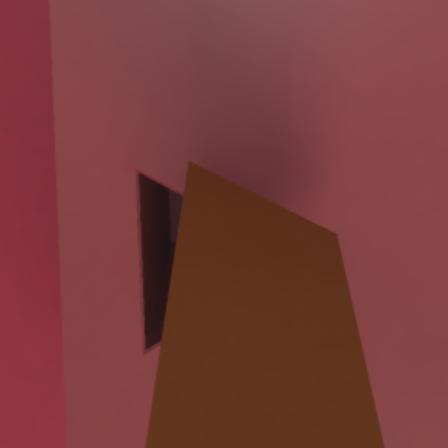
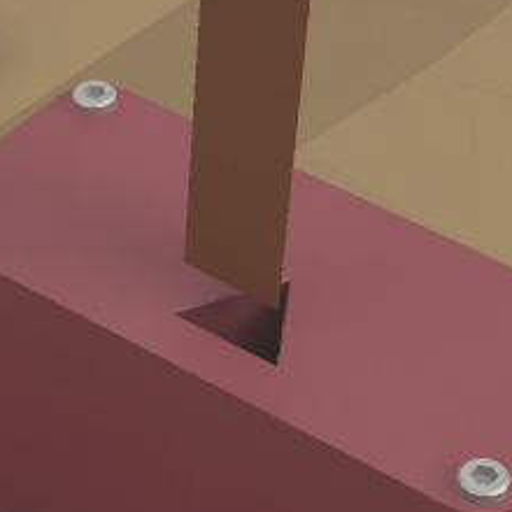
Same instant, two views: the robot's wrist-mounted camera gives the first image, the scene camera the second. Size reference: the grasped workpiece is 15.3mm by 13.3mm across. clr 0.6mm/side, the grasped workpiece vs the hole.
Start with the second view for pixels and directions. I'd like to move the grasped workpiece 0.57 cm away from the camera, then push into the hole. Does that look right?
No. That move goes the wrong way. Swing the grasped workpiece's back end 3° left, pivoting on its tip. Shift the grasped workpiece 0.57 cm towards the camera. Then push it straight in.
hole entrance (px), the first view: [193, 261]
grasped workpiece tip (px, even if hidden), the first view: [241, 237]
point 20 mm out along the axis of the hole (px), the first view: [181, 331]
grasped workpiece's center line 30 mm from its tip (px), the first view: [241, 369]
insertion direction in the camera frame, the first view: [0.06, -0.02, 1.00]
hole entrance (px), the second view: [246, 318]
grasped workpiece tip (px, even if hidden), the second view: [249, 271]
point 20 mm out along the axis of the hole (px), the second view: [249, 200]
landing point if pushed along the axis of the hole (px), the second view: [248, 290]
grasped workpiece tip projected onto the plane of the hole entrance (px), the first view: [242, 228]

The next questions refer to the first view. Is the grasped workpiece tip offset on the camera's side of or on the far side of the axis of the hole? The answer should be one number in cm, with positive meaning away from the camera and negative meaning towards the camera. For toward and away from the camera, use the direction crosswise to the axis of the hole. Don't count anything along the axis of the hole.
-0.38

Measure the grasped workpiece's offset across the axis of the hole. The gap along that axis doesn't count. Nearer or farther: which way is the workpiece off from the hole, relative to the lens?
Nearer
